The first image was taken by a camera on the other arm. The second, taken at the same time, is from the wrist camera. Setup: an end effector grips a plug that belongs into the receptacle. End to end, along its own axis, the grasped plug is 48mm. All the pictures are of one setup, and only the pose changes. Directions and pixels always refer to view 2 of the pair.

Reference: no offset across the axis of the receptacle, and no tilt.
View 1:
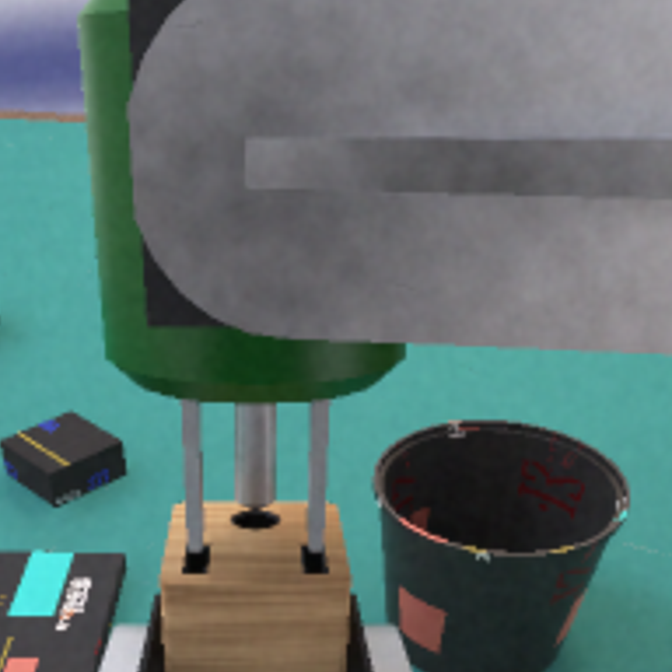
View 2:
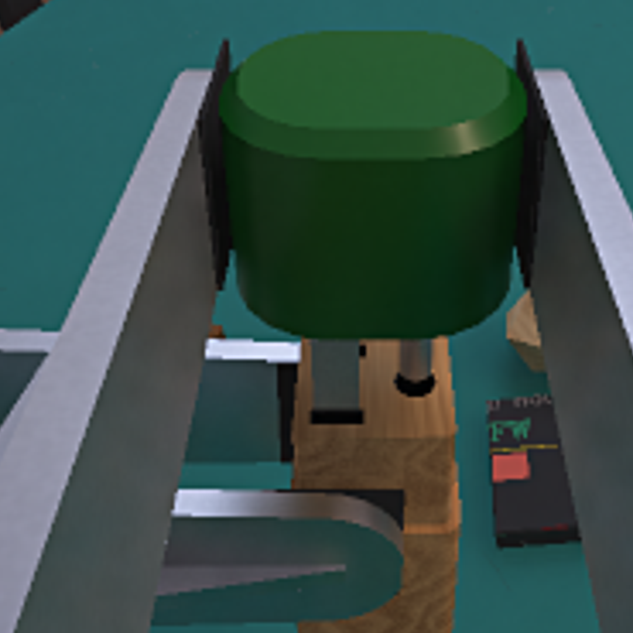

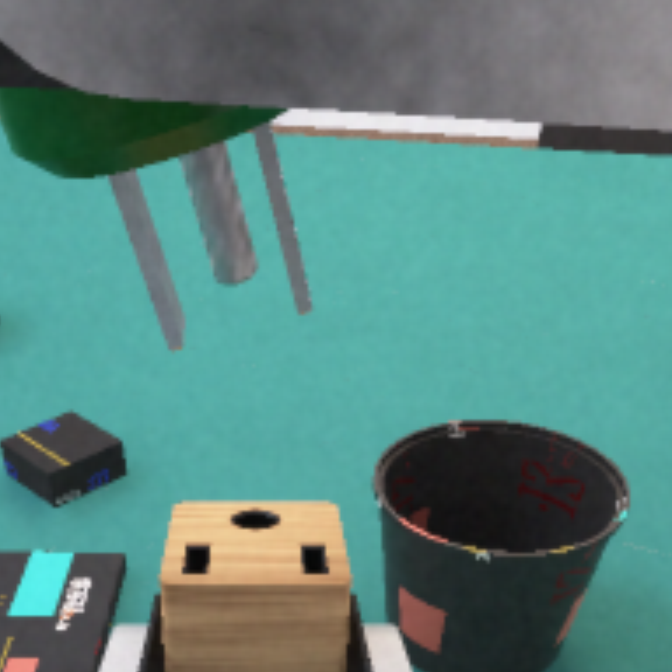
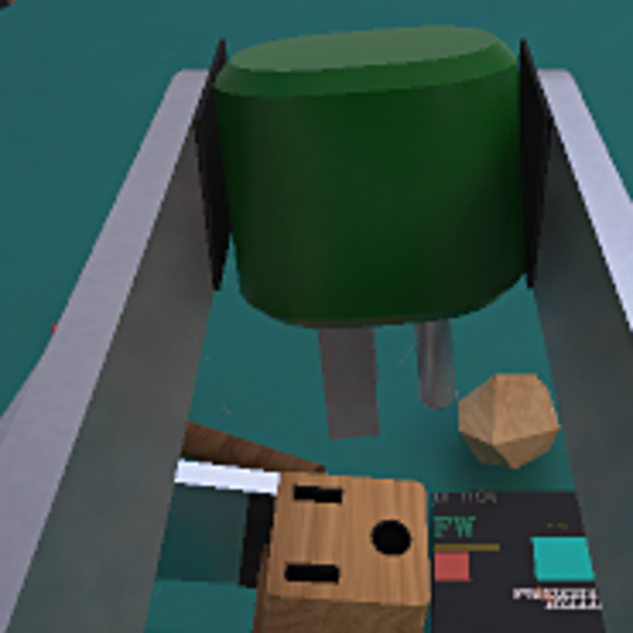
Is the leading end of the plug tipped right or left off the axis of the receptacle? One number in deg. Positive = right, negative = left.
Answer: 13.3

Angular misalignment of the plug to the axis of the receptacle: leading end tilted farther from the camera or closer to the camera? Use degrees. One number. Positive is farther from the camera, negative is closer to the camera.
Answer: -14.0

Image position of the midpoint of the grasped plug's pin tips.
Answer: [394, 404]

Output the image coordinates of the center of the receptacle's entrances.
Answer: [350, 534]

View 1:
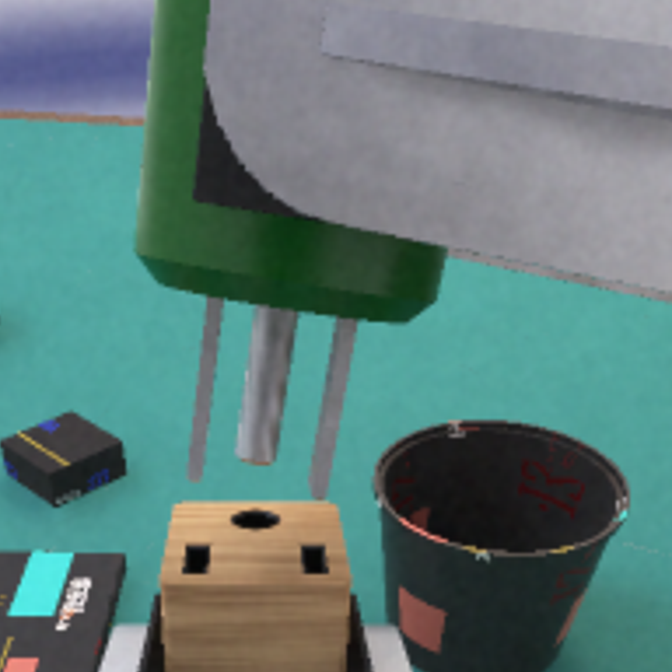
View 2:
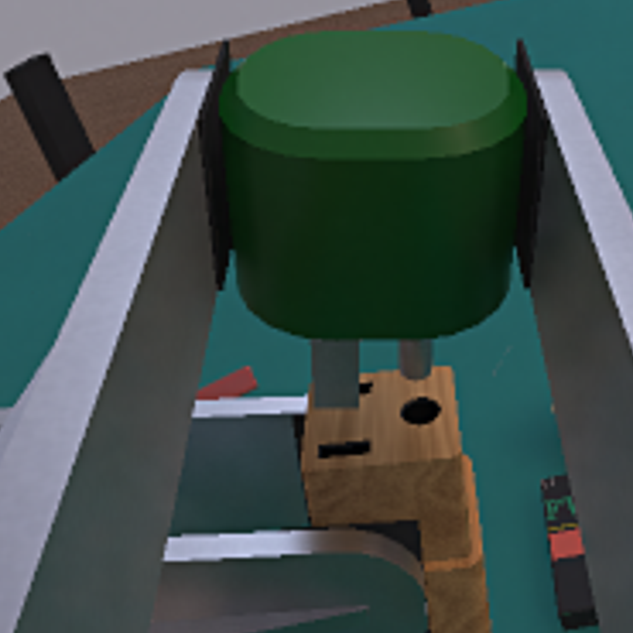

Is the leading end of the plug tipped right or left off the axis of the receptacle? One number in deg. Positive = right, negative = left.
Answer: -6.0

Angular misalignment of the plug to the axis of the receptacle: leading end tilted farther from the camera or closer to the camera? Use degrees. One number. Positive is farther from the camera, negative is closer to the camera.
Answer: 9.0

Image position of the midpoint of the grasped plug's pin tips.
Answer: [374, 371]

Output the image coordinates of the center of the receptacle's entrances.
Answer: [380, 414]

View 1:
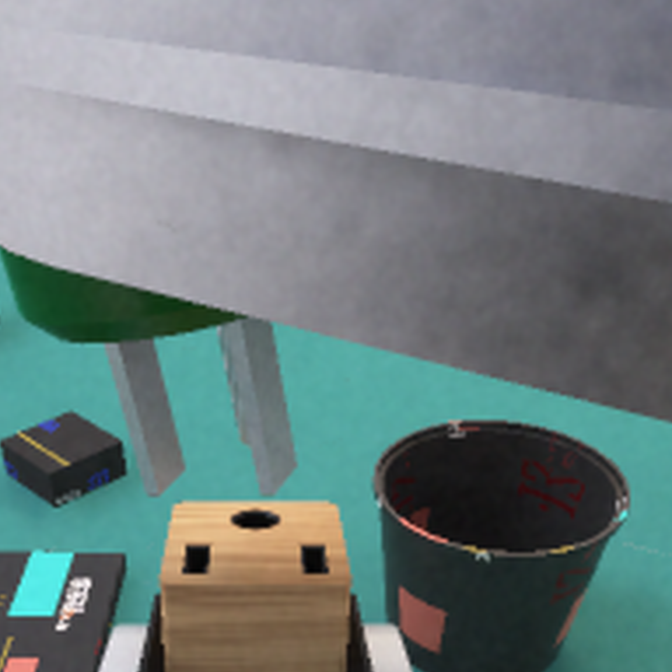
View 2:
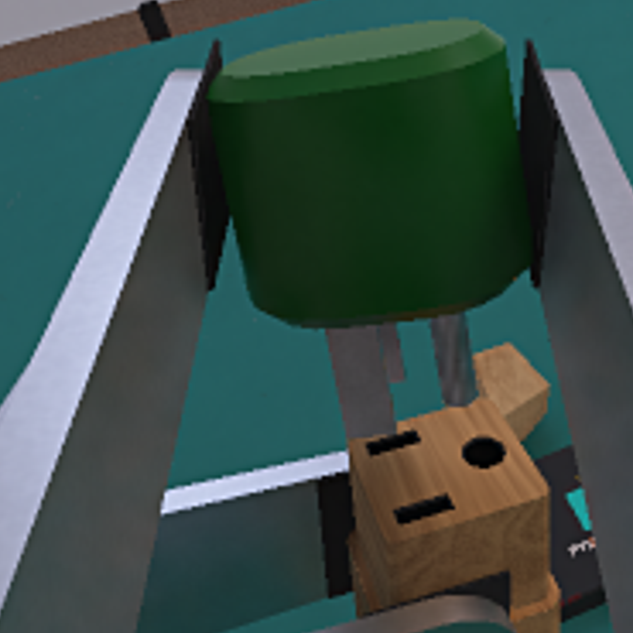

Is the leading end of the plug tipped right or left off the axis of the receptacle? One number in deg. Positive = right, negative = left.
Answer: 5.7

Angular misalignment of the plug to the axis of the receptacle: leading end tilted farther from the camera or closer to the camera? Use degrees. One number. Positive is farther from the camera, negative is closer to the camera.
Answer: -9.9

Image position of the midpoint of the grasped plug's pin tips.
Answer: [416, 404]

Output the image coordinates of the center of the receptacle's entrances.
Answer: [443, 463]
